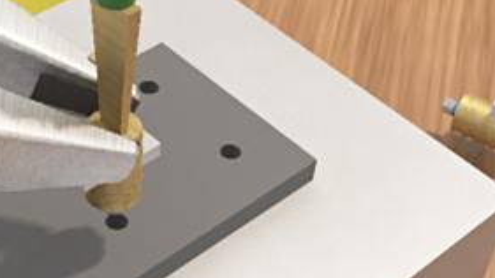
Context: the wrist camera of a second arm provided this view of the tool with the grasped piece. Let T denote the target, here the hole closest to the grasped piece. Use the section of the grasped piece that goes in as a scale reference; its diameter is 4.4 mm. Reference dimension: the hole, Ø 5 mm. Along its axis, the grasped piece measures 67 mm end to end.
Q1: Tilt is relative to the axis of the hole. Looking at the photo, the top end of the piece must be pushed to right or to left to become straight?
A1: right
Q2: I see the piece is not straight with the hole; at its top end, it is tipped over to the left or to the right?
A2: It is tipped to the left.
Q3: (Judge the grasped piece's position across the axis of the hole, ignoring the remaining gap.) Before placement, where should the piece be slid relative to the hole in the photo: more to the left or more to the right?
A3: It should be slid more to the right.
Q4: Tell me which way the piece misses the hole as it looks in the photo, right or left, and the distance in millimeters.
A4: Left, 1.0 millimeters
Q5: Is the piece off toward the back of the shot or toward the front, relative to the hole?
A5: Toward the front
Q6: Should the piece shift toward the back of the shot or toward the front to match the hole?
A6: Toward the back
